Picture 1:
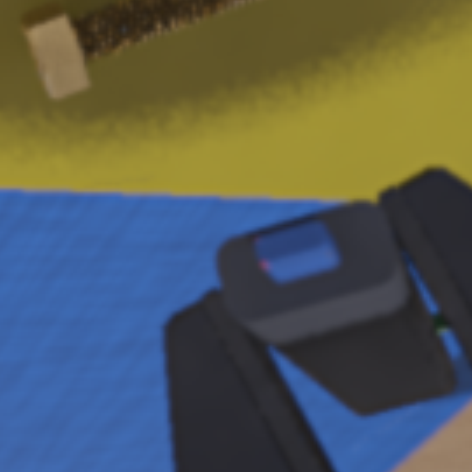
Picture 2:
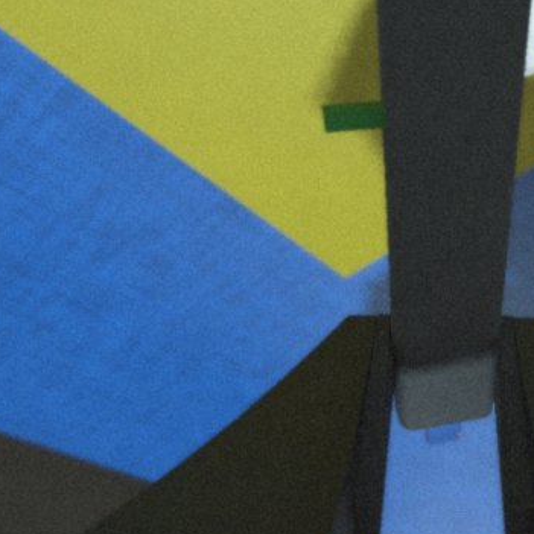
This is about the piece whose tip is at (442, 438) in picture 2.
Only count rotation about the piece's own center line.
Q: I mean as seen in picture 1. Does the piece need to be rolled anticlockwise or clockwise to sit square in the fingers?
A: anticlockwise
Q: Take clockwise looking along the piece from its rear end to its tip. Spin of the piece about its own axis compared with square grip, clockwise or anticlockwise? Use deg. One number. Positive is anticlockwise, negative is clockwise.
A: 14
